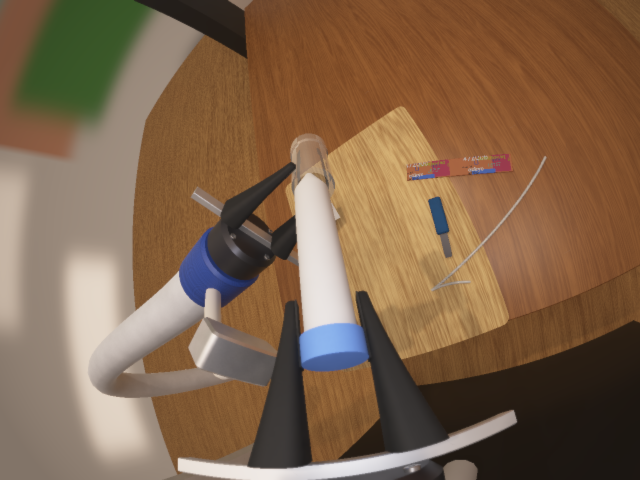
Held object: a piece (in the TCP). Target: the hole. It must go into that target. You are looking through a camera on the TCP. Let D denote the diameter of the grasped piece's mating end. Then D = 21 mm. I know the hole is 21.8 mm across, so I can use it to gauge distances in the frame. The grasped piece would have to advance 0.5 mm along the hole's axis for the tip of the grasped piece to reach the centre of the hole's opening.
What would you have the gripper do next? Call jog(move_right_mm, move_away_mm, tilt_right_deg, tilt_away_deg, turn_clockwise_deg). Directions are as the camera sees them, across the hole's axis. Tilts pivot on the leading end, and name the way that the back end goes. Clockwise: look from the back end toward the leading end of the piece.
jog(1.9, 8.9, -1, -7, 0)
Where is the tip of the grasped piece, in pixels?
(309, 176)
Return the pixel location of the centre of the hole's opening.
(313, 186)
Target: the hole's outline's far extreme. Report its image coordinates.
(315, 200)
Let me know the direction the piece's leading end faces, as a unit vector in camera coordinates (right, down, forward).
[-0.11, -0.73, 0.67]
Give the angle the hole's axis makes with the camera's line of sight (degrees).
29
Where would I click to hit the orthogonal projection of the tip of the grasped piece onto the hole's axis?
(313, 187)
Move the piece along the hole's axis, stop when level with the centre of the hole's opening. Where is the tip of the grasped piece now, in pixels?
(309, 175)
